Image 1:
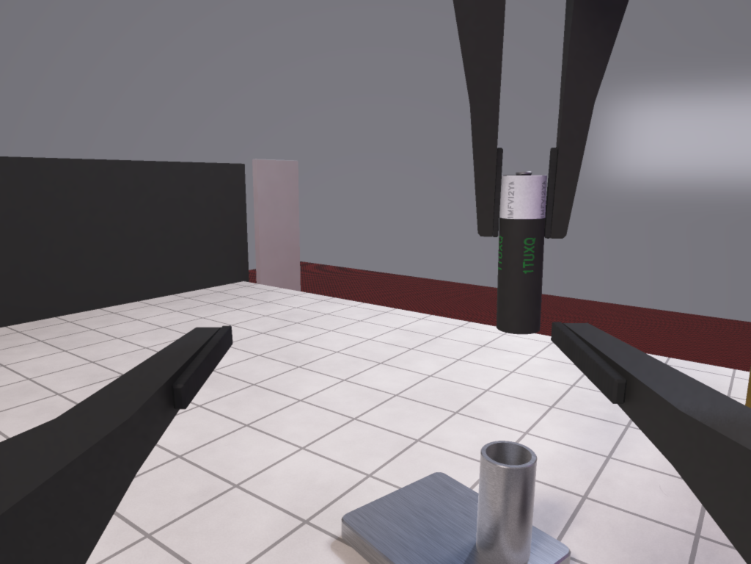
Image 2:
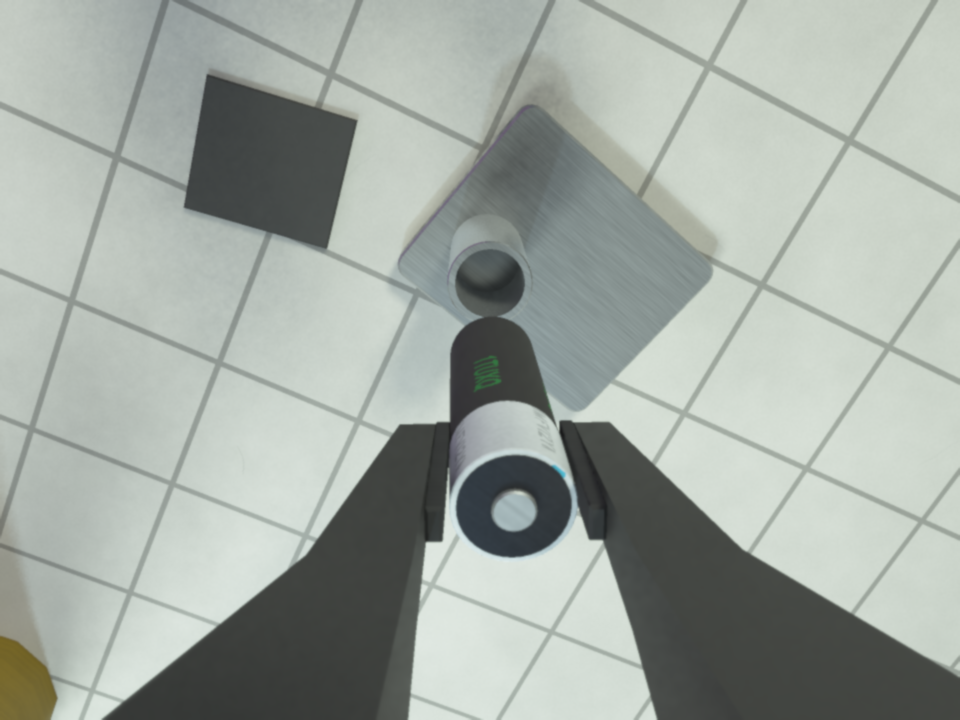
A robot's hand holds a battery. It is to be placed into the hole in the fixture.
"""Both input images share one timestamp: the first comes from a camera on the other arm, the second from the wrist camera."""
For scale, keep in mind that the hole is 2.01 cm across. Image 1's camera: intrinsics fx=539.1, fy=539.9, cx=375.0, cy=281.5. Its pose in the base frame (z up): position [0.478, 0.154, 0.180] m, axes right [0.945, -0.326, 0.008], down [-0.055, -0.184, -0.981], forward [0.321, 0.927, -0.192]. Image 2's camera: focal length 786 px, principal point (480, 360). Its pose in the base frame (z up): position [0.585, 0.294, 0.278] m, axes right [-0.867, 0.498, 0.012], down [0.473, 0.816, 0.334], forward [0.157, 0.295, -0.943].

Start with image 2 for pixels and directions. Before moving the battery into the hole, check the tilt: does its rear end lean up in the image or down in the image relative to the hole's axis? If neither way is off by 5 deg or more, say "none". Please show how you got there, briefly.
Tip at (491, 356)
50 mm back along its center line: (506, 459)
If it were straight, that would be at (499, 459)
The difference has a component of 0.0 px down in the image
At about 5.67 px/mm, that's 0.0 / 5.67 = 0.0 mm
Its rear end leans asin(0.0 / 50) = 0° that way
Answer: none
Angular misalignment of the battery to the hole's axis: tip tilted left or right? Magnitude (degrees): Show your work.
Tip at (491, 356)
50 mm back along its center line: (506, 459)
If it were straight, that would be at (499, 459)
The difference has a component of 7.1 px right
At about 6.29 px/mm, that's 7.1 / 6.29 = 1.1 mm
Its rear end leans asin(1.1 / 50) = 1° that way, so its tip points left
Answer: Left, 1 deg
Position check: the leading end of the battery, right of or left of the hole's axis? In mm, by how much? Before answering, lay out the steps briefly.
Tip at (491, 356), hole at (490, 283)
Gap along the axis ≈ 57.1 mm
Pushed straight in, it lands at (486, 290)
Its miss has a component of 3.3 px left
Scale that way ≈ 3.48 px/mm
Offset = 3.3 / 3.48 = 0.9 mm
Answer: Left, 0.9 mm
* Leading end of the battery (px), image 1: (518, 329)
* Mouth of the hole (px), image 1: (508, 453)
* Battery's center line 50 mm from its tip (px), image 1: (522, 212)
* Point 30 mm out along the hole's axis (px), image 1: (512, 390)
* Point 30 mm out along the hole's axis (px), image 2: (492, 312)
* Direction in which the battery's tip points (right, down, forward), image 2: [-0.03, -0.33, 0.94]
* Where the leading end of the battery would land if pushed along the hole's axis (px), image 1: (510, 451)
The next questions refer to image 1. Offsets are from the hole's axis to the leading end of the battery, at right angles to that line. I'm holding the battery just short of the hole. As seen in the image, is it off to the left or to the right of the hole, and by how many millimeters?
To the right, 0.8 mm
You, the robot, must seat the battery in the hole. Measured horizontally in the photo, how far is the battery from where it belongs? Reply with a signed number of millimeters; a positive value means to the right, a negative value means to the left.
+0.8 mm
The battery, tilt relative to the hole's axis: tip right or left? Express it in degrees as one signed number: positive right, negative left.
1
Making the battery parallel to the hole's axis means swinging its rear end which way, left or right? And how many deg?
Right, 1 deg
